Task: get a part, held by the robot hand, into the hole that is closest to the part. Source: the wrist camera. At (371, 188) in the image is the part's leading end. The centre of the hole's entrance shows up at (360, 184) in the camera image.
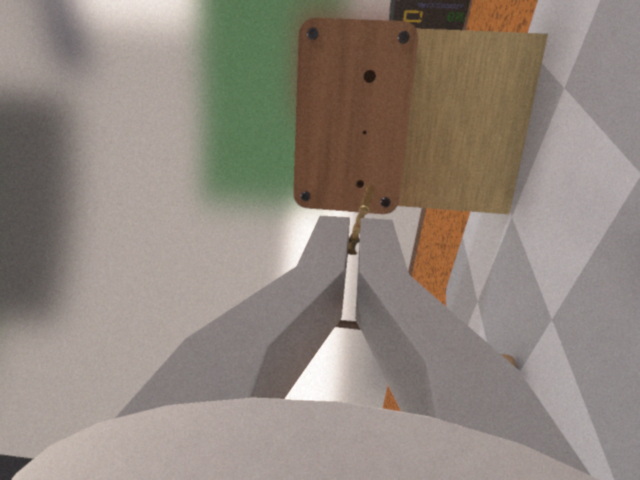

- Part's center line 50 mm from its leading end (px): (355, 238)
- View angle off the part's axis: 16 degrees
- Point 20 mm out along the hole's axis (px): (359, 194)
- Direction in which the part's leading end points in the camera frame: [0.20, -0.38, 0.90]
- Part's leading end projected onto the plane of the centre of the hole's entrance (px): (370, 179)

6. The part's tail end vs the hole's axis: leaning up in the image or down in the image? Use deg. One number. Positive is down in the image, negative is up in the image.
4

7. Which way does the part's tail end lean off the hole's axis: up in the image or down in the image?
Down

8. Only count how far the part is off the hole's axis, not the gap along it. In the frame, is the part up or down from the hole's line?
It's up from the line in the frame.

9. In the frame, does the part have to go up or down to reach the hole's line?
It has to go down in the frame.

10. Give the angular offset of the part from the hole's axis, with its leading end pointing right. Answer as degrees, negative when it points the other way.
5

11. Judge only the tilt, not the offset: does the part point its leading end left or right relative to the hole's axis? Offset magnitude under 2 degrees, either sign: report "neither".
Right
